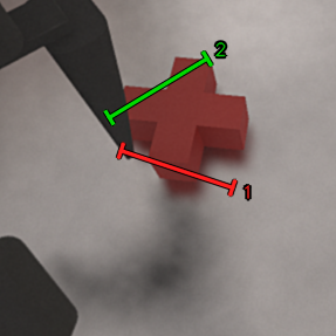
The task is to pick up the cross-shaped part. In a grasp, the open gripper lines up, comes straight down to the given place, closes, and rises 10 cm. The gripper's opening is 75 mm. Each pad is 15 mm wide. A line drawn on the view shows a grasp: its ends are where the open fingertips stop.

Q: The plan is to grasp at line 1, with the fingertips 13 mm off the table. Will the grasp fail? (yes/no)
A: no
